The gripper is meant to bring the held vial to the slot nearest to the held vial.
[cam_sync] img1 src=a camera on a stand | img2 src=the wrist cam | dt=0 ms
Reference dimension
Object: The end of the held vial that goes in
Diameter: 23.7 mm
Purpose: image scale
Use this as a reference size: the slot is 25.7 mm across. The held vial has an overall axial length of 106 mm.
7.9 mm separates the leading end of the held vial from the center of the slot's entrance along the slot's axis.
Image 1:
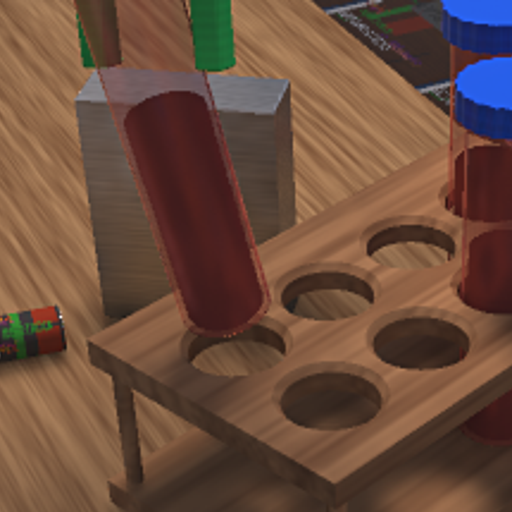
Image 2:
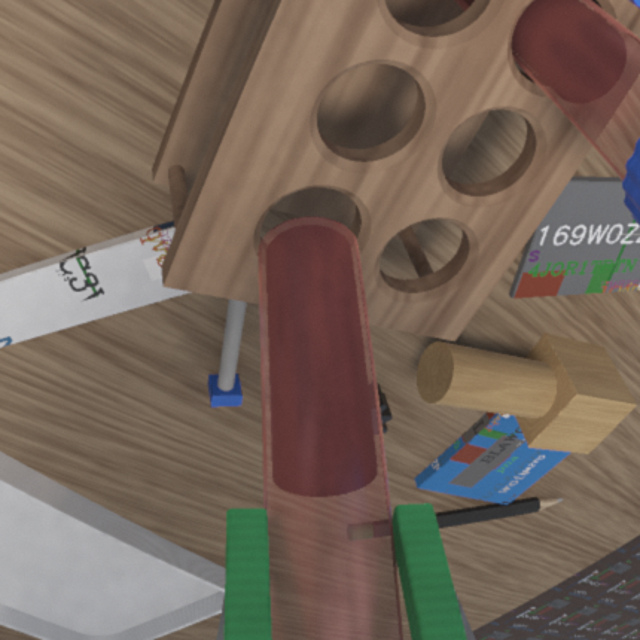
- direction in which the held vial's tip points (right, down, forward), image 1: [0.18, 0.68, 0.71]
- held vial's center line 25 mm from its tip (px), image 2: (315,334)
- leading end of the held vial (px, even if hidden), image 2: (308,249)

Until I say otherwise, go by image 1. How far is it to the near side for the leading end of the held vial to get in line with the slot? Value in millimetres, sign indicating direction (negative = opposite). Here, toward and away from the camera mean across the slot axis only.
3.4

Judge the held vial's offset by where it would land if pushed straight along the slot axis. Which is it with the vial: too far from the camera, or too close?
Too far from the camera, 3.4 mm.
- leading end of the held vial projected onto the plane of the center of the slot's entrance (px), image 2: (301,228)
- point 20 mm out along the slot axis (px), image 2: (331,289)
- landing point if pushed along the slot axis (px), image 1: (229,336)
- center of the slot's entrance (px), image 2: (313,234)
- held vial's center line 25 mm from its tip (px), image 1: (202,231)
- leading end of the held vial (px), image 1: (227,311)

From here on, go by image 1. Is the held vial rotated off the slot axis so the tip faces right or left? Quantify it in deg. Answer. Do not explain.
11° right

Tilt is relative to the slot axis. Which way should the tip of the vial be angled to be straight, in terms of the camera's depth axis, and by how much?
Toward the camera, 3°

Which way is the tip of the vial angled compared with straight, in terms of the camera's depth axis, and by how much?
Away from the camera, 3°
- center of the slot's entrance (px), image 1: (236,343)

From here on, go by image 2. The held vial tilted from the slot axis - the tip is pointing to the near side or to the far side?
near side

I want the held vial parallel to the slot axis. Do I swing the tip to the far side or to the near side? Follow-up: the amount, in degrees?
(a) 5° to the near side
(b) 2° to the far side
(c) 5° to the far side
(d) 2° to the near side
c
